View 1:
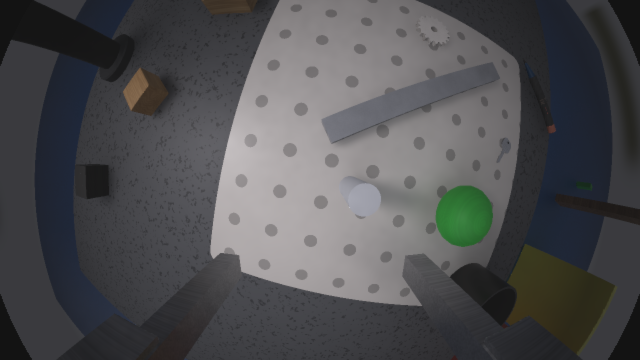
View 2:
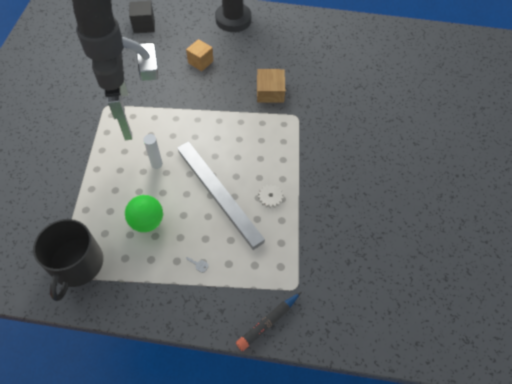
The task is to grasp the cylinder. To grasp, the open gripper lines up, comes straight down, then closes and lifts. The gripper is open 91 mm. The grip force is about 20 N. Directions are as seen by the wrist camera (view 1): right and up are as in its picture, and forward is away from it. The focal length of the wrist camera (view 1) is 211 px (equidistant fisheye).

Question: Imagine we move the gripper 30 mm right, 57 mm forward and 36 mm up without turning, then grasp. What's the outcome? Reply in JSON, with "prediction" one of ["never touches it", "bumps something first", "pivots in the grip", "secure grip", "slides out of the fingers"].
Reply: {"prediction": "secure grip"}

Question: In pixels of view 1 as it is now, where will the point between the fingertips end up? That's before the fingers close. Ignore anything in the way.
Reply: [359, 195]

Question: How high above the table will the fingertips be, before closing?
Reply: 60 mm

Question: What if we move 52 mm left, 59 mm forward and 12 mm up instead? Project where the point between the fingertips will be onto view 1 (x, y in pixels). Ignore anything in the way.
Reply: [258, 223]

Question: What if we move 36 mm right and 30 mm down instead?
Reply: [381, 309]
